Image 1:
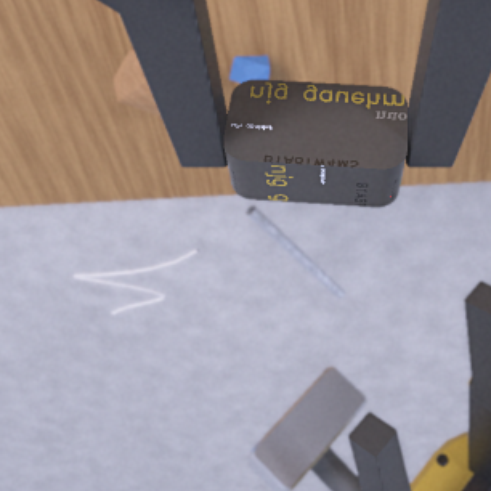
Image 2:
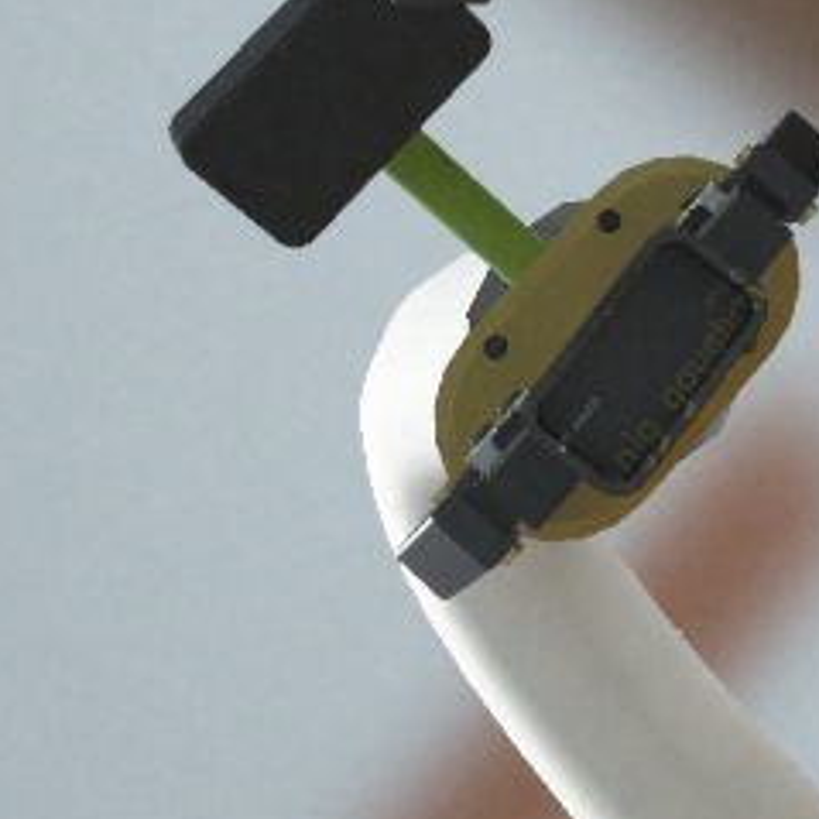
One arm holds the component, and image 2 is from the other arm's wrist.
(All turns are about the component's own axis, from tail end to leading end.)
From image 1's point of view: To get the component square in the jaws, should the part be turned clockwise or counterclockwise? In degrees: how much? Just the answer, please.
Counterclockwise, 4 deg

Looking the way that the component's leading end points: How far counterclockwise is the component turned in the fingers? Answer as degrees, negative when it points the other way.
-4

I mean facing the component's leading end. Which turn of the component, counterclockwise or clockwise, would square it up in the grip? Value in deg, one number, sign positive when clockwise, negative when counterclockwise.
4
